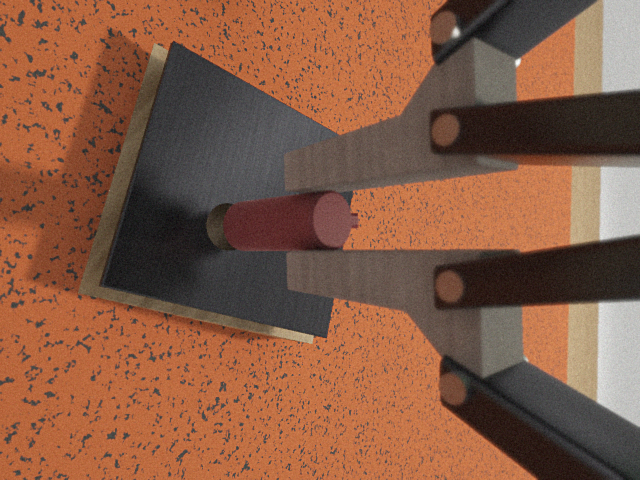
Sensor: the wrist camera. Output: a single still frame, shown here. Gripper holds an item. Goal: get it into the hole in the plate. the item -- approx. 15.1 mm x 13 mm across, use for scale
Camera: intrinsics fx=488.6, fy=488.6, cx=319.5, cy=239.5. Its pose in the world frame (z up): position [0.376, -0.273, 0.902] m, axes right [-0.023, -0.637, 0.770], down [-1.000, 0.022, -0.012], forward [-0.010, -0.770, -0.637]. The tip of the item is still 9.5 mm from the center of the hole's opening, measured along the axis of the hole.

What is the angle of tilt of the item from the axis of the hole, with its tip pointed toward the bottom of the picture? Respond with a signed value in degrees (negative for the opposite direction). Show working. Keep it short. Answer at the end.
Tip at [243, 226]
30 mm back along its center line: [320, 221]
If it were straight, that would be at [313, 213]
The difference has a component of 9.3 px toward the bottom of the picture
At about 4.6 px/mm, that's 9.3 / 4.6 = 2.0 mm
Its tail end leans asin(2.0 / 30) = 4° that way, so its tip points toward the top of the picture
=> -4
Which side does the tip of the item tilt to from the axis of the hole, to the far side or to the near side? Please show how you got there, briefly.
If it were straight, the item would be seen about 31° from end-on
It's seen about 34° from end-on
Its tail end leans 34 - 31 = 3° to the far side, so its tip points to the near side
=> near side
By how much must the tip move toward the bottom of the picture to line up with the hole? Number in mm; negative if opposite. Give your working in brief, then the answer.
Tip at [243, 226], hole at [228, 226]
Gap along the axis ≈ 9.5 mm
Pushed straight in, it lands at [225, 229]
Its miss has a component of 2.1 px toward the bottom of the picture
Scale that way ≈ 3.58 px/mm
Offset = 2.1 / 3.58 = 0.6 mm
=> -0.6
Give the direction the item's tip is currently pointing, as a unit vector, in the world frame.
[-0.01, -0.13, -0.99]
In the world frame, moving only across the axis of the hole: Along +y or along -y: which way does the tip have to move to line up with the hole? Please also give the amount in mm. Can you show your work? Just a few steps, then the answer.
Move toward the bottom of the picture ≈ -0.6 mm, along [-0.99, -0.14, 0.10]
Move to the far side ≈ 1.0 mm, along [0.16, -0.97, 0.18]
y: -0.6 × -0.14 + 1.0 × -0.97 = -0.9 mm
=> 0.9 mm -y
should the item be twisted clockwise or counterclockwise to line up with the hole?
clockwise
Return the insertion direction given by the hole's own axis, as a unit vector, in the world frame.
[-0.07, -0.20, -0.98]
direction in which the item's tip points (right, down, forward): [-0.68, 0.02, 0.73]
